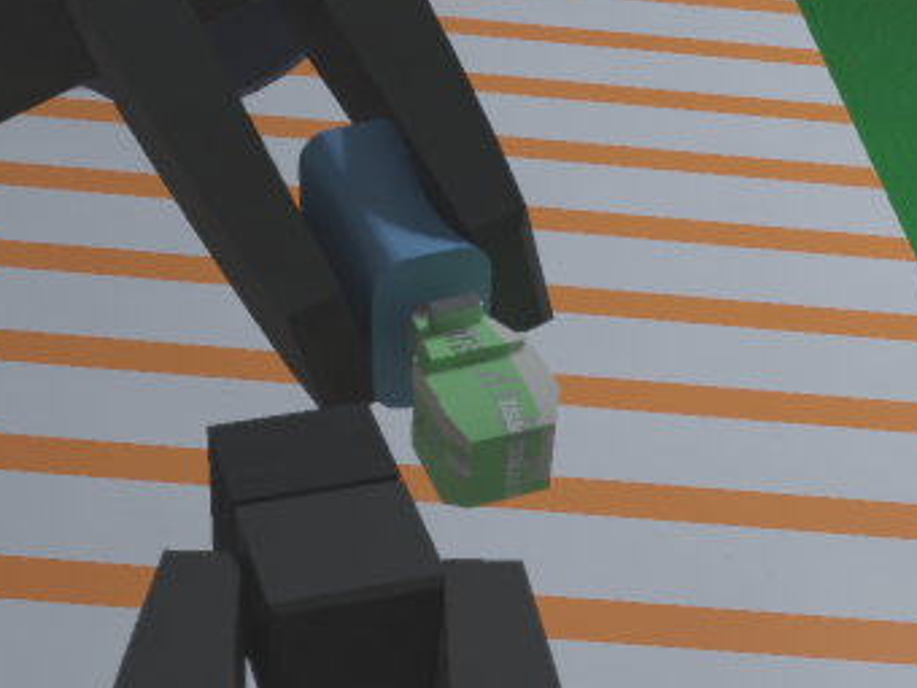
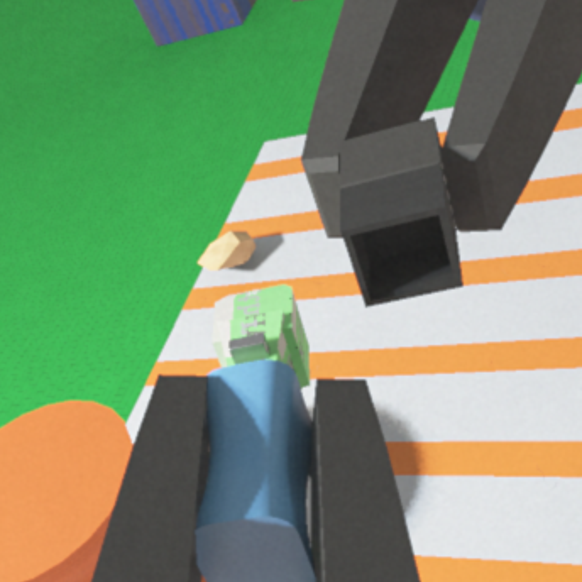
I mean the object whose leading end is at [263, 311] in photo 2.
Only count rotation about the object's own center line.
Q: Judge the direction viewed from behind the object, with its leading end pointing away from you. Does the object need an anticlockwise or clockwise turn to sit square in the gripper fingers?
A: Clockwise
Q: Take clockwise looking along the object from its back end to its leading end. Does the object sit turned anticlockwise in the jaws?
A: Yes
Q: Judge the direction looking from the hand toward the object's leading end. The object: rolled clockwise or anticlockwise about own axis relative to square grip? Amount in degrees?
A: 16 degrees anticlockwise
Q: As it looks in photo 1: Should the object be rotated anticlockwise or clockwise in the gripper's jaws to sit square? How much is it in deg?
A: 16 degrees anticlockwise
